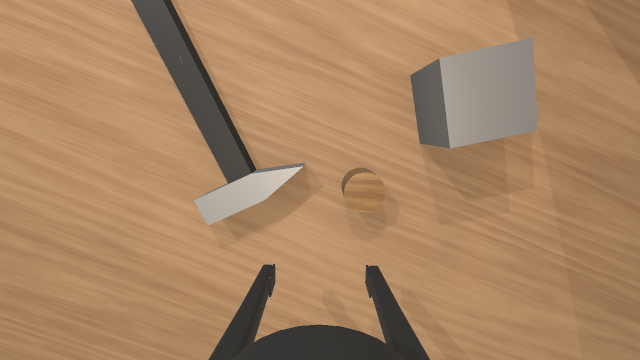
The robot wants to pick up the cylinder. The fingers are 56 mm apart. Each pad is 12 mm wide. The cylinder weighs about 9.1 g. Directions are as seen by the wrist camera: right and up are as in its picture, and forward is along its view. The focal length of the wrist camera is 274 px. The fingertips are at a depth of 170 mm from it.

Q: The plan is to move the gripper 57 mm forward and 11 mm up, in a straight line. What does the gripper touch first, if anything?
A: The table

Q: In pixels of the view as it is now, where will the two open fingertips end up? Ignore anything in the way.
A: (287, 236) and (354, 236)

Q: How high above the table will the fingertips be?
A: -6 mm

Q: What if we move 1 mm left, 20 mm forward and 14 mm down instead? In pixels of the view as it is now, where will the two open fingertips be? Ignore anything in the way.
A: (278, 282) and (358, 283)

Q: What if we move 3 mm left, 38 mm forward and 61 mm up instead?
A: (280, 176) and (353, 176)

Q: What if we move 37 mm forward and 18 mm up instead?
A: (283, 232) and (357, 233)
